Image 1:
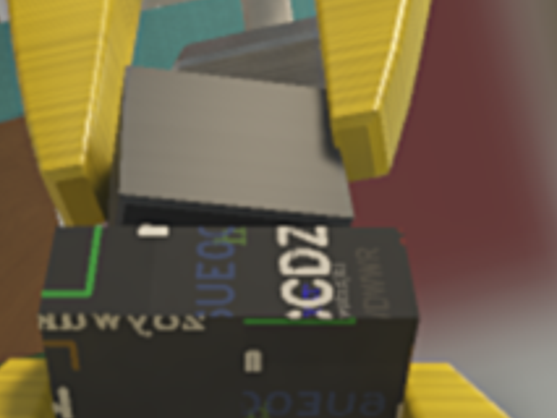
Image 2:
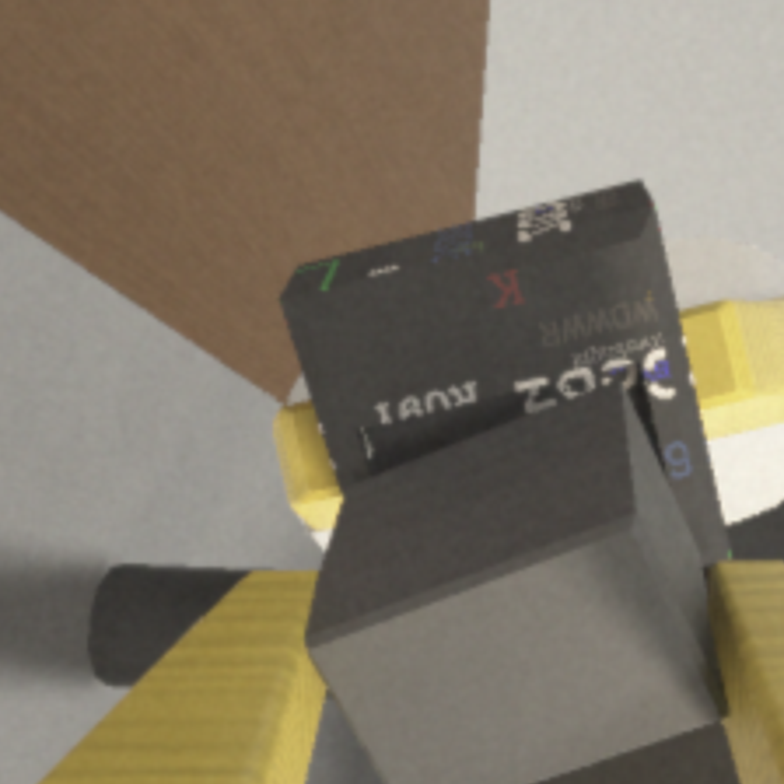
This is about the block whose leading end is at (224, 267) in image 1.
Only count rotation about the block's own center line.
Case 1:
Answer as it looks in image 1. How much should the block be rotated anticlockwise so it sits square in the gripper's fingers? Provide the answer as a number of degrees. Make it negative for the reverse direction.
23
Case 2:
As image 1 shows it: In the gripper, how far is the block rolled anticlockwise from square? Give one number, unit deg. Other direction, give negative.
-23
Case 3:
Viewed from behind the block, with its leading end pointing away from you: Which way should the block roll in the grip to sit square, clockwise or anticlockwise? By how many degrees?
clockwise, 23 degrees
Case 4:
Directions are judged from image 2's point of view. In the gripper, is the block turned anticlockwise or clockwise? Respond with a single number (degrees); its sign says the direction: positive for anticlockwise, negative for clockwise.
23
